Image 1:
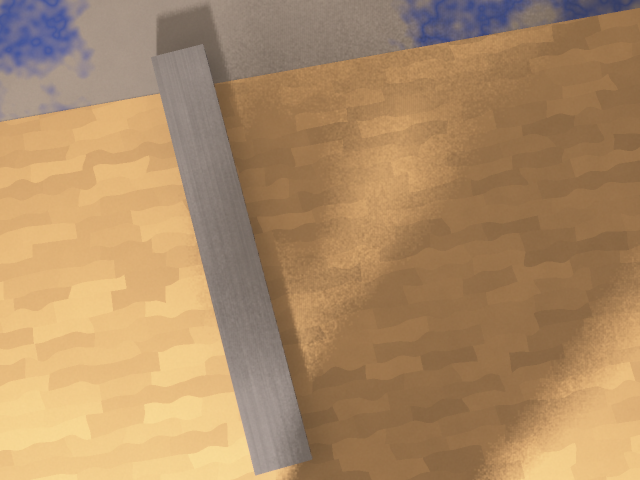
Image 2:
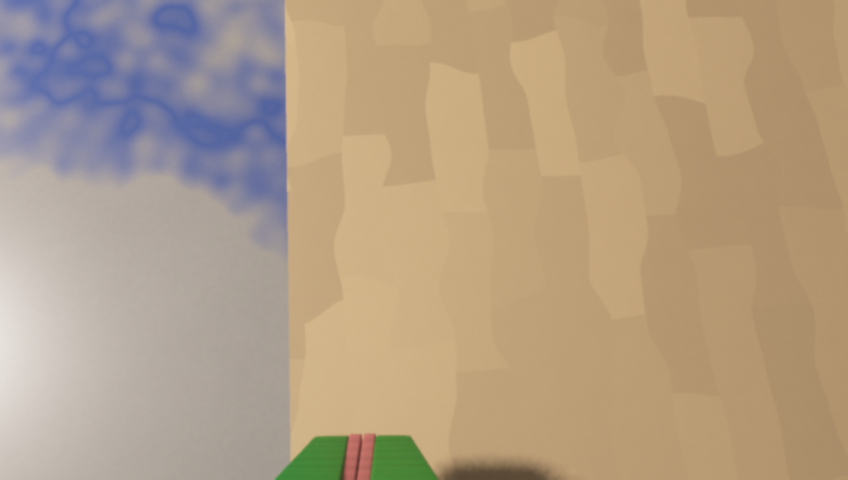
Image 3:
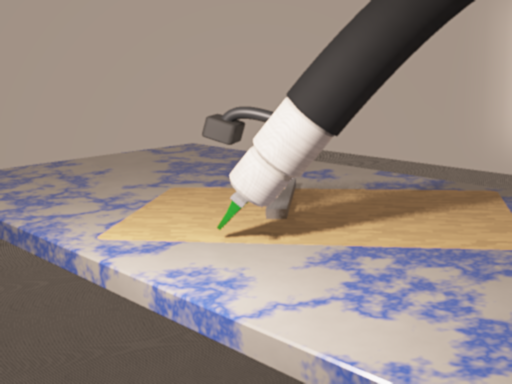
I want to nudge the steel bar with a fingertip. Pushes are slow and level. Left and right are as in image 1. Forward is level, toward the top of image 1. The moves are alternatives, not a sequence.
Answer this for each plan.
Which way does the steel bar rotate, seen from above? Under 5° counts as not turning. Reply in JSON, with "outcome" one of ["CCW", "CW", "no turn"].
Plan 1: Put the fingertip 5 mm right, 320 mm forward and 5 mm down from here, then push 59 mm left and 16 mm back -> {"outcome": "CCW"}
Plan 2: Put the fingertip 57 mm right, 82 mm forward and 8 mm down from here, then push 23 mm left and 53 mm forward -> {"outcome": "no turn"}
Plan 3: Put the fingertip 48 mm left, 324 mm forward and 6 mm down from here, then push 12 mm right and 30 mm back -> {"outcome": "no turn"}
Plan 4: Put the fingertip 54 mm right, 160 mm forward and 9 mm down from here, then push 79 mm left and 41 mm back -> {"outcome": "CW"}
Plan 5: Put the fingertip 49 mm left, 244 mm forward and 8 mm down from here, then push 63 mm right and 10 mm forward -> {"outcome": "CW"}
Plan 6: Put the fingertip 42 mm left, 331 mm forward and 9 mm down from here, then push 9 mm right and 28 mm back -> {"outcome": "no turn"}
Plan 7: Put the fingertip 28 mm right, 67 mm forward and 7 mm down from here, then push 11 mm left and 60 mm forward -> {"outcome": "no turn"}
